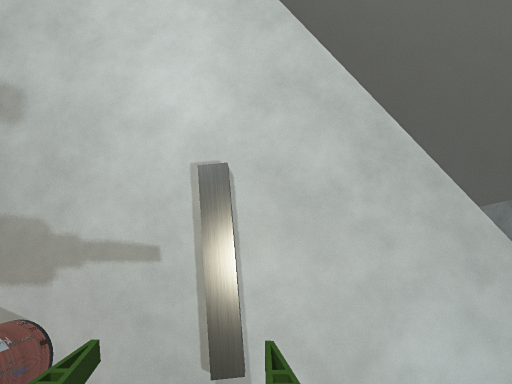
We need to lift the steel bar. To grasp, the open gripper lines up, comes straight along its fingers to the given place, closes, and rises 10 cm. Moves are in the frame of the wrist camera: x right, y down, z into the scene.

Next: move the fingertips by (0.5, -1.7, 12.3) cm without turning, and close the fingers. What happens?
It's held firmly, and lifts cleanly.

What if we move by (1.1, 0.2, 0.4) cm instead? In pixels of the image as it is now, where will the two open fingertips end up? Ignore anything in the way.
(125, 351) and (286, 352)

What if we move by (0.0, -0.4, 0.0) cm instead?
(100, 341) and (265, 342)

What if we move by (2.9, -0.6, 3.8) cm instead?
(176, 310) and (309, 311)

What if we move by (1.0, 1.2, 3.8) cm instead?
(146, 338) and (279, 339)

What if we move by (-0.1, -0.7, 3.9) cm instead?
(130, 308) and (262, 308)

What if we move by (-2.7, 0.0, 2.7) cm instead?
(77, 327) and (218, 327)

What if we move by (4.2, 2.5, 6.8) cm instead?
(206, 336) and (321, 337)
